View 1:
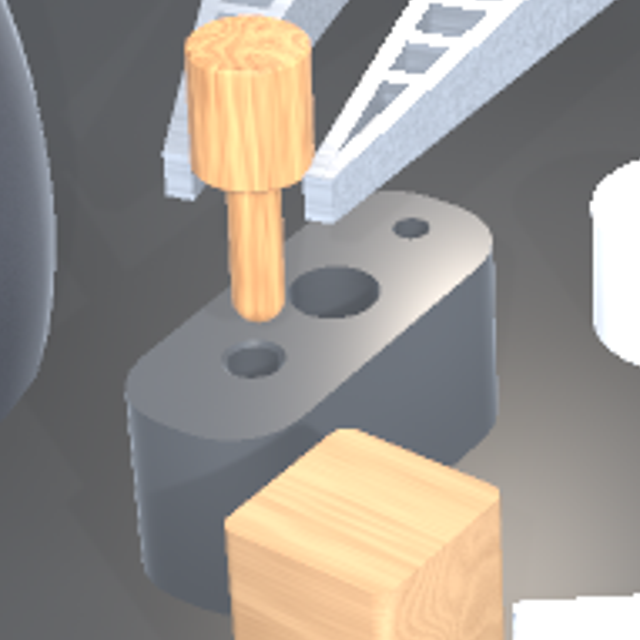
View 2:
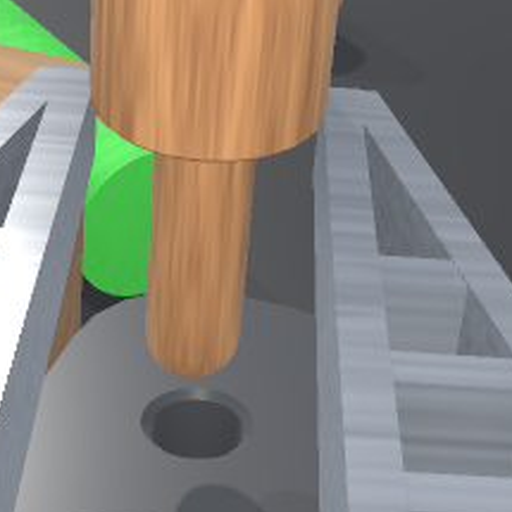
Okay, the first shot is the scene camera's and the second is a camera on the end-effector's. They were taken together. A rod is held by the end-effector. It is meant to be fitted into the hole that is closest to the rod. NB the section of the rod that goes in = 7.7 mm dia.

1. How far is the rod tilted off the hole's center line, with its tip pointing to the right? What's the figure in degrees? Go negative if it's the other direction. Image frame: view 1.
-1.4
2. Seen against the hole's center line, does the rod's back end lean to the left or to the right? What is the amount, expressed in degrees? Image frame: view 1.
1.4° right
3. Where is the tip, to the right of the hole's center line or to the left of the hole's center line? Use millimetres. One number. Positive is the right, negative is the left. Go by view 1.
1.3
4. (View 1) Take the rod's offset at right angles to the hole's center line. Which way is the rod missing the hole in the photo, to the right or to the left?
It's missing it to the right.
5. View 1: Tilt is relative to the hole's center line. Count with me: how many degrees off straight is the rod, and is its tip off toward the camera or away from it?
3.1 degrees, toward the camera.
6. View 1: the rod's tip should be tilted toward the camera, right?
no
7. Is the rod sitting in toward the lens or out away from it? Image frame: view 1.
out
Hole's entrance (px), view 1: (253, 358)
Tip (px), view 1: (259, 318)
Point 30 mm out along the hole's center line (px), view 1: (240, 182)
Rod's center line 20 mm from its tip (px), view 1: (254, 196)
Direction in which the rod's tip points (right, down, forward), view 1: [-0.01, 0.80, 0.59]
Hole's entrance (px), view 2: (197, 422)
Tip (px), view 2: (190, 366)
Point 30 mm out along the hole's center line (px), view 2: (221, 108)
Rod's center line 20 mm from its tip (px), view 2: (204, 161)
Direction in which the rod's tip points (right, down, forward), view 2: [-0.11, 0.86, 0.50]
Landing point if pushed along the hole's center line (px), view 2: (185, 429)
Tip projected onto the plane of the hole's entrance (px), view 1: (262, 355)
